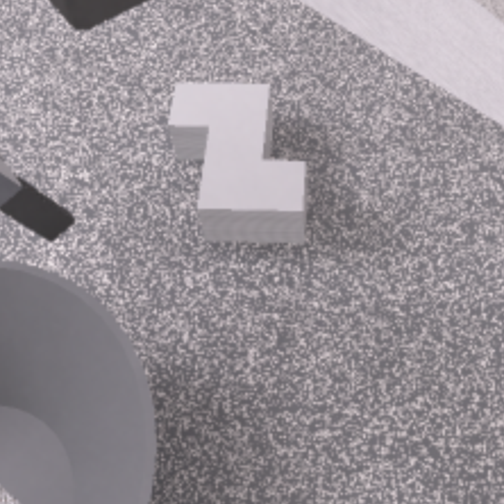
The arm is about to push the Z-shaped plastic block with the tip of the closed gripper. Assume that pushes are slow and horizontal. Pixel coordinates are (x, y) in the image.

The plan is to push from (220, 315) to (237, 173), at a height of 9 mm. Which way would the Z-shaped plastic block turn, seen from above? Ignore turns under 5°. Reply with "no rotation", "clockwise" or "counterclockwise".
no rotation
